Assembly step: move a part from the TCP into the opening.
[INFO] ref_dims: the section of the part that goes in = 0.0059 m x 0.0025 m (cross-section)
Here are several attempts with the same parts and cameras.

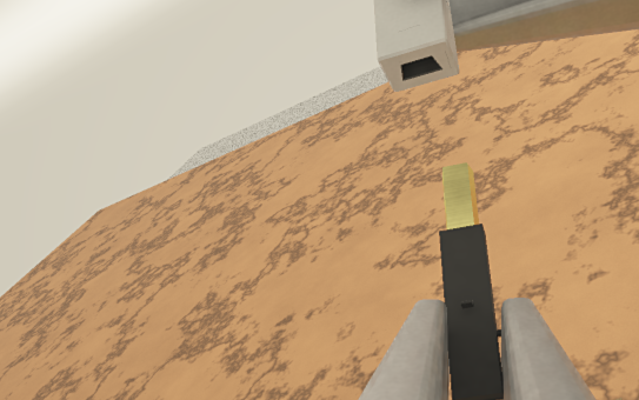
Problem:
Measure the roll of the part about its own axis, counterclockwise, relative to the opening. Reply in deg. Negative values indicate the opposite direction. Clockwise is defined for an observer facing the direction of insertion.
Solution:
-4

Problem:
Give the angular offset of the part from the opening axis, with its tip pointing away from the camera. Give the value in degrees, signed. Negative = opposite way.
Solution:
1

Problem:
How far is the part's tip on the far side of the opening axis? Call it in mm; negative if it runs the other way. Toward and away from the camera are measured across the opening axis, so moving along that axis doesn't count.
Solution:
17.4

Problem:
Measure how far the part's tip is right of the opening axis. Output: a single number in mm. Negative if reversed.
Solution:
4.3

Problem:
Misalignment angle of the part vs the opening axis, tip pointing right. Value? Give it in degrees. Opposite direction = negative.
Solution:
2

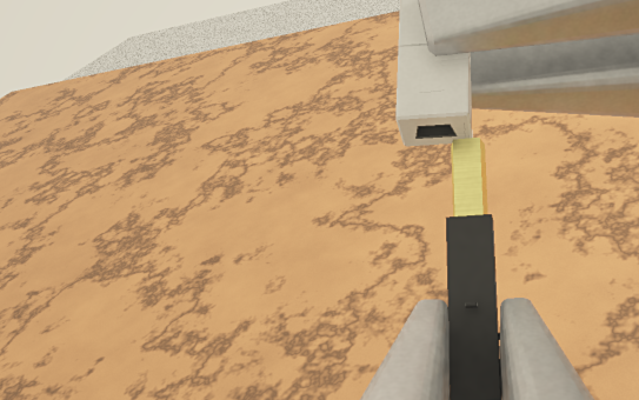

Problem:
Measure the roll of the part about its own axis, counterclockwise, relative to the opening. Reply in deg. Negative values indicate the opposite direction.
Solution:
2

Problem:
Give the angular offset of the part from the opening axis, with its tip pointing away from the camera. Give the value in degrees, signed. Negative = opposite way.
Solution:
-9

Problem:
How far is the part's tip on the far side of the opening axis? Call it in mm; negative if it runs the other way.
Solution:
2.5

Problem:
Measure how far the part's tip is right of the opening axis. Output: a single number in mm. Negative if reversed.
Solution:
5.5

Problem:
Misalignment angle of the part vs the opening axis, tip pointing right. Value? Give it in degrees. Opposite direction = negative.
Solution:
-1

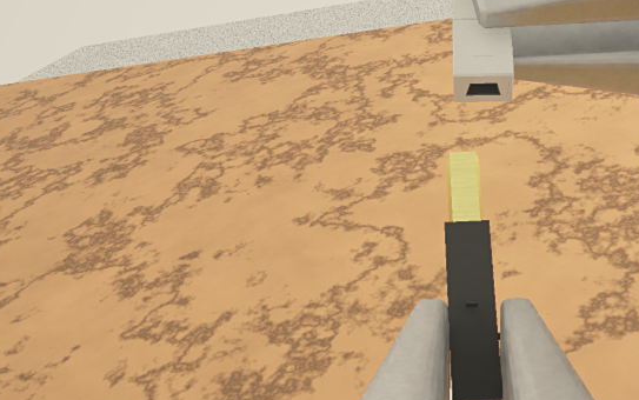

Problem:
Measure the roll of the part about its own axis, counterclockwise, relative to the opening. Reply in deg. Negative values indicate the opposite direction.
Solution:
0

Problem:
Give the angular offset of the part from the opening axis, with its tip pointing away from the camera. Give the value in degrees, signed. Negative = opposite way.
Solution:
-3

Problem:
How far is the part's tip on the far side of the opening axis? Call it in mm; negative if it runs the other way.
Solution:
-6.8

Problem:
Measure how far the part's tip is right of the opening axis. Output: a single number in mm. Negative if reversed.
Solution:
-4.4

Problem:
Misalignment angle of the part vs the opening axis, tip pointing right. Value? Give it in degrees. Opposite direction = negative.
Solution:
-2
